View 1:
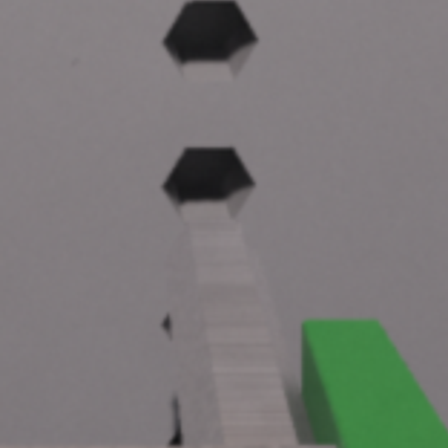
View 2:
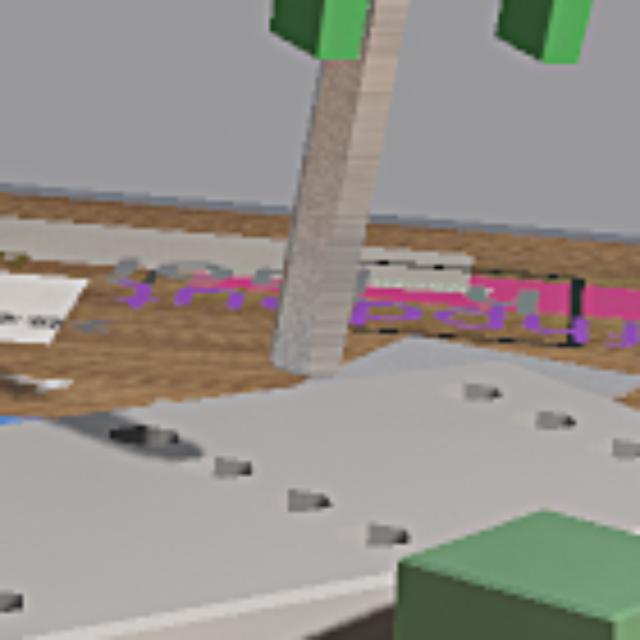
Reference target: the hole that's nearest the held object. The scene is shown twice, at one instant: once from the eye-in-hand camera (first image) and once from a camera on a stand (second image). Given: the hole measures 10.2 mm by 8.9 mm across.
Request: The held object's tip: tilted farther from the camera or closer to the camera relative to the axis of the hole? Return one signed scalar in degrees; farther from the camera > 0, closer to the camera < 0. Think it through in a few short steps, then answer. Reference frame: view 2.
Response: If it were straight, the held object would be seen about 75° from end-on
It's seen about 70° from end-on
Its rear end leans 75 - 70 = 5° closer to the camera, so its tip points farther from the camera
So: +5

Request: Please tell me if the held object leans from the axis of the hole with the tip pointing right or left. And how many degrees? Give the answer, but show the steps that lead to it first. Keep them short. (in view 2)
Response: Tip at (302, 366)
30 mm back along its center line: (344, 135)
If it were straight, that would be at (310, 125)
The difference has a component of 34.2 px right
At about 8.45 px/mm, that's 34.2 / 8.45 = 4.0 mm
Its rear end leans asin(4.0 / 30) = 8° that way, so its tip points left
So: Left, 8°

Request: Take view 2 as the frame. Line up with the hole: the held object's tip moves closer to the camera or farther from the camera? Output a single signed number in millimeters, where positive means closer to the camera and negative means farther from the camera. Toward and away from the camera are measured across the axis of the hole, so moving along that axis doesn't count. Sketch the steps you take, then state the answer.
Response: View 2: tip at (302, 366), hole at (293, 500)
View 1: tip at (212, 257), hole at (208, 186)
Let g be the gap along the axis, d the offset away from view 2's camera, and s the offset to the right in view 2
s ≈ 0.6 mm
In view 2 it looks 16.7 mm out along the axis: 0.96 g + 0.29 d = 16.7
In view 1 it looks -1.6 mm across the axis (right is positive): -0.78 d - 0.62 s = -1.6
Solving: g = 16.9 mm, d = 1.6 mm
So: +1.6

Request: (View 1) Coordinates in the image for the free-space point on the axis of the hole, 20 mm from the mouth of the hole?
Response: (229, 261)

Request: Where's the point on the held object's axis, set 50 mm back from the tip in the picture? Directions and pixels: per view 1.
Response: (247, 432)

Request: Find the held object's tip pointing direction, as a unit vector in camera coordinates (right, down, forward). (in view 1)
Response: [0.02, -0.17, 0.99]

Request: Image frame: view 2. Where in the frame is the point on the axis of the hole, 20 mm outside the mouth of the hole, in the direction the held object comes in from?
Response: (298, 345)

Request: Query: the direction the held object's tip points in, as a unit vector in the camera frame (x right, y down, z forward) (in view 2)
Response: [-0.26, 0.88, 0.40]

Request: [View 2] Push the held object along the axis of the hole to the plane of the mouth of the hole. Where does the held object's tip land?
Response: (298, 497)

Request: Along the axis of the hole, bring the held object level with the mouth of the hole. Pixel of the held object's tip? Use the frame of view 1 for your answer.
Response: (195, 194)

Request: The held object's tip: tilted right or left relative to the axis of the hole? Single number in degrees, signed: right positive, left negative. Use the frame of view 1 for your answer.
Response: +1
